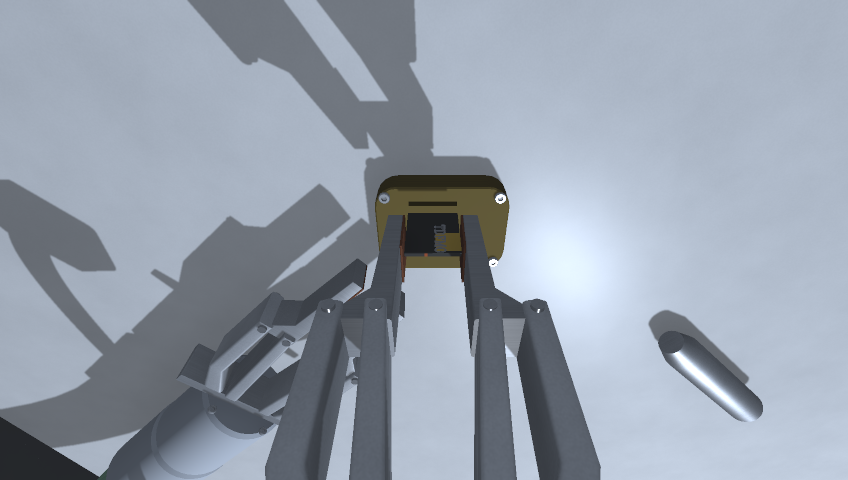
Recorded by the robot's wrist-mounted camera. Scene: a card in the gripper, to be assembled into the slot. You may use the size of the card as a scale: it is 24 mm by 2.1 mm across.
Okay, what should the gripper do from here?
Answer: It's lined up and straight, so guide it straight in.
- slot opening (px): (432, 203)
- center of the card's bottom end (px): (432, 214)
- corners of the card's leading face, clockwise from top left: (407, 212), (457, 212), (457, 216), (408, 216)
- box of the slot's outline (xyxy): [408, 201, 457, 206]
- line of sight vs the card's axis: 31 degrees
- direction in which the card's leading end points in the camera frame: [0.00, -0.58, 0.81]
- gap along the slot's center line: 10 mm
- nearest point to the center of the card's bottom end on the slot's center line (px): (432, 214)
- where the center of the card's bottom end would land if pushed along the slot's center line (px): (432, 204)
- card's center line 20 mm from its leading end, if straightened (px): (432, 238)
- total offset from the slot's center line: 0 mm
